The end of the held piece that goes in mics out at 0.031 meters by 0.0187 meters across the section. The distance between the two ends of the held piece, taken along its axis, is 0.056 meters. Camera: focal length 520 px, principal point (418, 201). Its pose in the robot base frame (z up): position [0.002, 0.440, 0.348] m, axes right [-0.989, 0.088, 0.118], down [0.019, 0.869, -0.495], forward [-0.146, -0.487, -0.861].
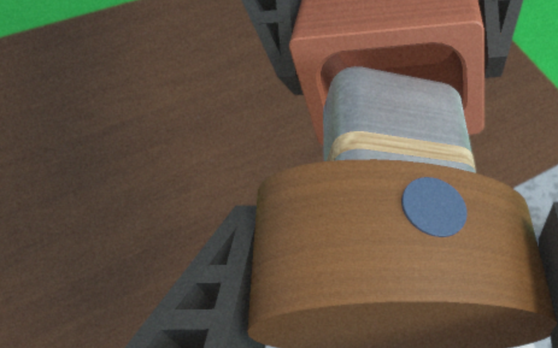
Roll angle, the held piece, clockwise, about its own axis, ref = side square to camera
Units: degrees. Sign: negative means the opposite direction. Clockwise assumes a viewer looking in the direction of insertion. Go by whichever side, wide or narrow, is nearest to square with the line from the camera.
22

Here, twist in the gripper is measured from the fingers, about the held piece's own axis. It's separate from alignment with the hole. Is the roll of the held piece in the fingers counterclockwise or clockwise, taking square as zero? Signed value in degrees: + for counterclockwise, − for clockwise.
-20

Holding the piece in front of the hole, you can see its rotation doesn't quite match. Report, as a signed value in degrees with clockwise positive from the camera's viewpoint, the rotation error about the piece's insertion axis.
+25 degrees

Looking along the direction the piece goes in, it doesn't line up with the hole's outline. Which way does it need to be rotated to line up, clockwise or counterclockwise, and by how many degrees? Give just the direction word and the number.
counterclockwise 25

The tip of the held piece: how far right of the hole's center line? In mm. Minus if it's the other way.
-0.3

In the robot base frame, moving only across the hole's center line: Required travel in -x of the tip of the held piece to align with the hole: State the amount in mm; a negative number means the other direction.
0.4

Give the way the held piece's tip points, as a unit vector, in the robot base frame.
[0.01, -1.00, -0.06]

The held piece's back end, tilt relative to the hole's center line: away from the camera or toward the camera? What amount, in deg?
10 deg away

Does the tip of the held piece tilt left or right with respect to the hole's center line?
Left

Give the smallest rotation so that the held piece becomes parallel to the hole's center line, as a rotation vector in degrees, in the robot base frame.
[10, 0, -6]

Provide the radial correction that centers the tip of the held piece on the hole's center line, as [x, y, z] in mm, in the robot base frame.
[-0.4, 0.6, -2.4]

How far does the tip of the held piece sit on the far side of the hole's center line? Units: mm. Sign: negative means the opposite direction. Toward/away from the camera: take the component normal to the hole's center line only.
-2.5

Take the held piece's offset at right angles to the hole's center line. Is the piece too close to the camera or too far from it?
Too close
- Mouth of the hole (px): (393, 90)
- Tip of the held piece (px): (391, 102)
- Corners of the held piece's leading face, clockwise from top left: (339, 62), (463, 86), (435, 134), (322, 117)
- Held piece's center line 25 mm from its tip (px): (401, 189)
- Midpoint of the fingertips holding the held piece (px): (407, 223)
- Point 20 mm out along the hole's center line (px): (392, 142)
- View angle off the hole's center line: 35 deg
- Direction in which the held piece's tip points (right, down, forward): [-0.10, -0.84, 0.53]
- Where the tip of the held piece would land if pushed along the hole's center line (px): (392, 82)
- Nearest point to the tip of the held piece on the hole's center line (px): (393, 110)
